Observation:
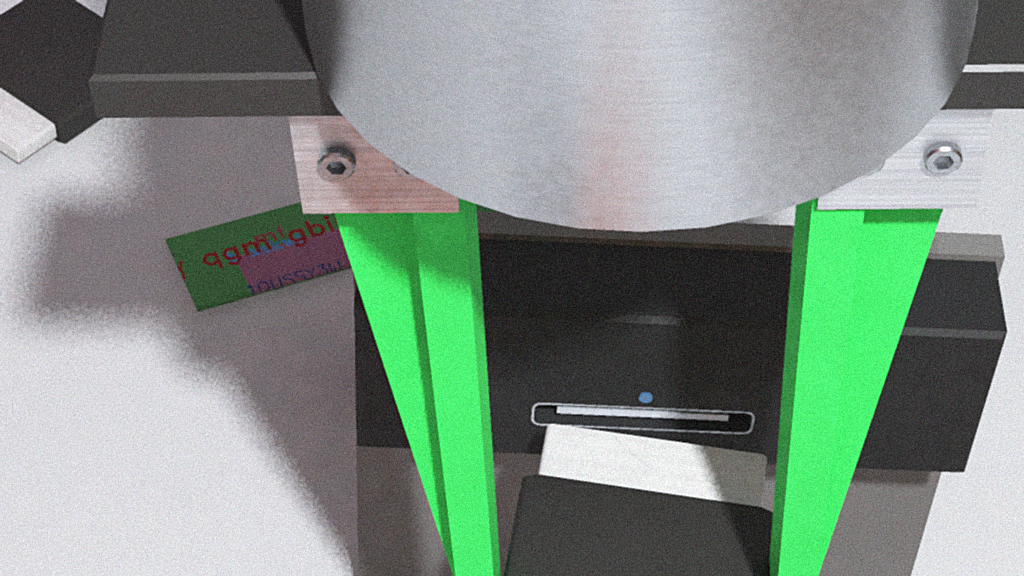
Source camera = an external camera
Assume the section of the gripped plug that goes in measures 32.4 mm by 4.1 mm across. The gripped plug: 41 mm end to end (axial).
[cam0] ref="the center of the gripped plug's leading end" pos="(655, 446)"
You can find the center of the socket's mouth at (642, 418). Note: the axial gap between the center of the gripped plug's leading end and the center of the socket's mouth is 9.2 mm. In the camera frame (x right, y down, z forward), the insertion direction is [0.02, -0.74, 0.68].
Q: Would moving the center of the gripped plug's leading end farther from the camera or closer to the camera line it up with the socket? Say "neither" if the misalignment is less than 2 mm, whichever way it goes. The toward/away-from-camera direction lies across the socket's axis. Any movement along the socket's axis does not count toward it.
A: farther

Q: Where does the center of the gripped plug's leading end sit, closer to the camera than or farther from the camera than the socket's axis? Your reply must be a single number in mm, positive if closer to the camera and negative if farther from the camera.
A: +5

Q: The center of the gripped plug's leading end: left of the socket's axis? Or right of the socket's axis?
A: right

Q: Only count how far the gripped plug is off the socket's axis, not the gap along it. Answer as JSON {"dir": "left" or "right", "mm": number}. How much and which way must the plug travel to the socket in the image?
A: {"dir": "left", "mm": 2}

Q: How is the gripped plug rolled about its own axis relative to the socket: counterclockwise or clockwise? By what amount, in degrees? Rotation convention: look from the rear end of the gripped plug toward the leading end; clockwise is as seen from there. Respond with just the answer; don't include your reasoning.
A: 0.0°

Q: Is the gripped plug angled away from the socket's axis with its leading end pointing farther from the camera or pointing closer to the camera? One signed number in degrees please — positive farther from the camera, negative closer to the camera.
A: +0.9

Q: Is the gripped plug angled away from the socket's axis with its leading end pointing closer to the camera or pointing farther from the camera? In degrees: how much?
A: 0.9° farther

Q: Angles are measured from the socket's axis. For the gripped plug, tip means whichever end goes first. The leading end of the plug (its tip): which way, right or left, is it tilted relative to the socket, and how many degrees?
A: Right, 7.4°

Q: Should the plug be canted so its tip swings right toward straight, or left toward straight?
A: Left
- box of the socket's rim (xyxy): [533, 403, 753, 432]
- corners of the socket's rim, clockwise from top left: (534, 403), (753, 413), (749, 432), (533, 423)
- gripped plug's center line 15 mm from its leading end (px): (644, 527)
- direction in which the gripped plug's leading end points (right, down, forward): [0.15, -0.72, 0.68]
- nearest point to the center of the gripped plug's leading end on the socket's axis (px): (643, 466)
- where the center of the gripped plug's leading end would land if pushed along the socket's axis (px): (654, 398)
